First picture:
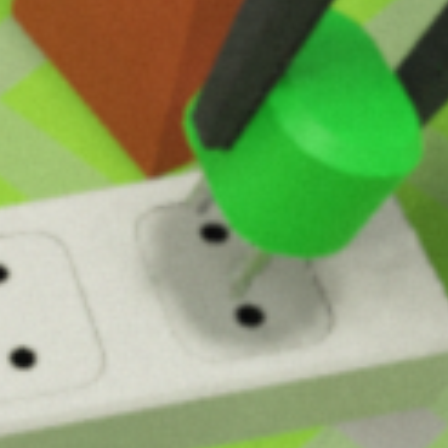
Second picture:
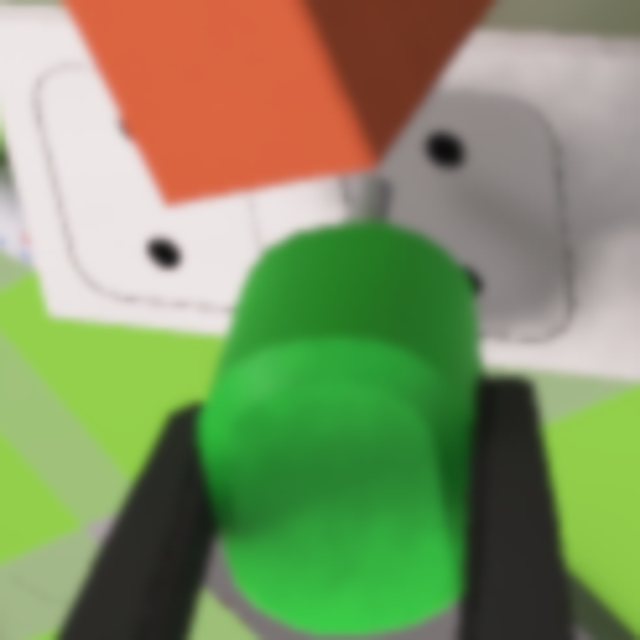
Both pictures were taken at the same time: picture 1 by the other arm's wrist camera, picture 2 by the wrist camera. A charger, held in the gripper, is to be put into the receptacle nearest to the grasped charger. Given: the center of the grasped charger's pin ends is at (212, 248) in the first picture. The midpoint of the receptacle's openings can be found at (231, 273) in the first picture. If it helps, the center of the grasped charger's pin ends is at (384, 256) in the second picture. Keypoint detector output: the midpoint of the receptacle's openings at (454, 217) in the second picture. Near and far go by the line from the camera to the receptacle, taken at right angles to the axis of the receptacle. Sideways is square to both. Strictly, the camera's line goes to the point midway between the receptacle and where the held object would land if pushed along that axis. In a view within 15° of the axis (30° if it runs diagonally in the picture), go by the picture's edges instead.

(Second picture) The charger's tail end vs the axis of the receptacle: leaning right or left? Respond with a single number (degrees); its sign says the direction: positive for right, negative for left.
14
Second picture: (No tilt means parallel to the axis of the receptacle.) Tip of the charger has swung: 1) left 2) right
1
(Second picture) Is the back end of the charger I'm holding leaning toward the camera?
Yes.
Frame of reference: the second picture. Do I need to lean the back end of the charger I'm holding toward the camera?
No.
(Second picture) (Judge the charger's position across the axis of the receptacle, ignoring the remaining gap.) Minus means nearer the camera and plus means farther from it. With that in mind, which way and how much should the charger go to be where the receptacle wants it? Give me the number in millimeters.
-2.9 mm
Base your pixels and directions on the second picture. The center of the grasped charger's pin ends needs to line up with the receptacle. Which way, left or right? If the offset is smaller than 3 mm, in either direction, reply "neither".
Right
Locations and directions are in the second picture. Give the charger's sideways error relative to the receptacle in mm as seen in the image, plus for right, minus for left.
-4.6 mm
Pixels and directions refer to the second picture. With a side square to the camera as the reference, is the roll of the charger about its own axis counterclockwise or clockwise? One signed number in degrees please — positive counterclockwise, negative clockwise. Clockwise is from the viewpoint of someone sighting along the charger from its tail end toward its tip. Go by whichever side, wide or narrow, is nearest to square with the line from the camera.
15
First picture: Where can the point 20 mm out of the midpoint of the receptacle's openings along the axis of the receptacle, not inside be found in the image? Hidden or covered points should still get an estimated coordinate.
(258, 200)
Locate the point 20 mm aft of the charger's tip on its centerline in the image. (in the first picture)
(271, 168)
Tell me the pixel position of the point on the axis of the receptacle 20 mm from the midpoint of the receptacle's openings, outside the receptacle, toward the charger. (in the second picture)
(391, 321)
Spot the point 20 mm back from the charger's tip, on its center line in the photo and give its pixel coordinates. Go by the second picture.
(365, 369)
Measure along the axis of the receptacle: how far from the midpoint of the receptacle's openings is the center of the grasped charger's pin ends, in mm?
8.7 mm
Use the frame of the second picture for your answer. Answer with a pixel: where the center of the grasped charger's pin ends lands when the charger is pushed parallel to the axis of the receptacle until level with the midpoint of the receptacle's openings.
(412, 213)
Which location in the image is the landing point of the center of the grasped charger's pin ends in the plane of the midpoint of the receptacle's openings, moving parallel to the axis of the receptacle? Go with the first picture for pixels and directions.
(202, 279)
